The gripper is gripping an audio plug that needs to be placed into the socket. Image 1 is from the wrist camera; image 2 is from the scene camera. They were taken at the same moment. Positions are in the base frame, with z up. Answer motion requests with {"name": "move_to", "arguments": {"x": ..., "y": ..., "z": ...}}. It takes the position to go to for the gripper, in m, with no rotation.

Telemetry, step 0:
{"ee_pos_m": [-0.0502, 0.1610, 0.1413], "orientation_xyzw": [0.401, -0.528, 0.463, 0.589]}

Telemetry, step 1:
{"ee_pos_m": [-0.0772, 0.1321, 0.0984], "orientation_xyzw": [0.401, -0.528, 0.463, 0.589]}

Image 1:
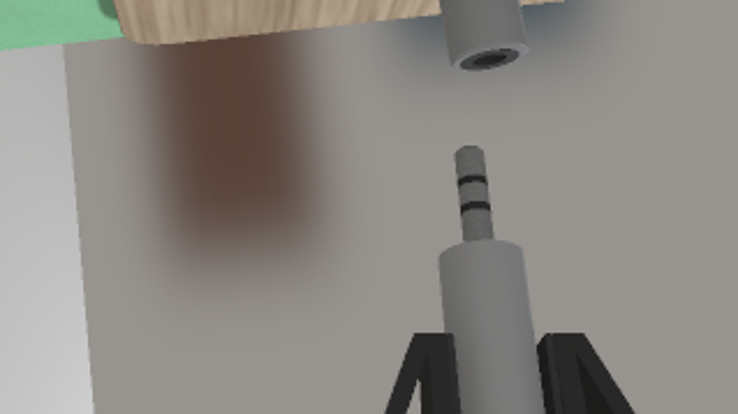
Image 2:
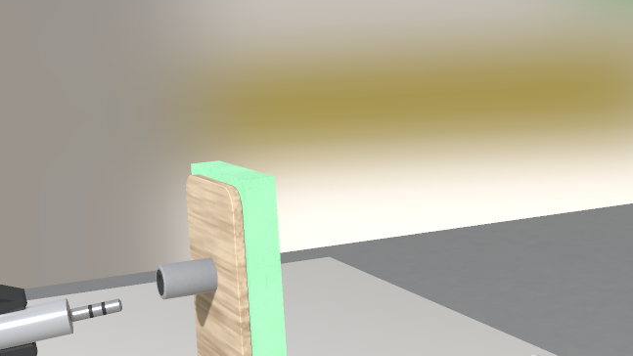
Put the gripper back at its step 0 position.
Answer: {"name": "move_to", "arguments": {"x": -0.0502, "y": 0.1610, "z": 0.1413}}

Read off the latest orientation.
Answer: [0.401, -0.528, 0.463, 0.589]
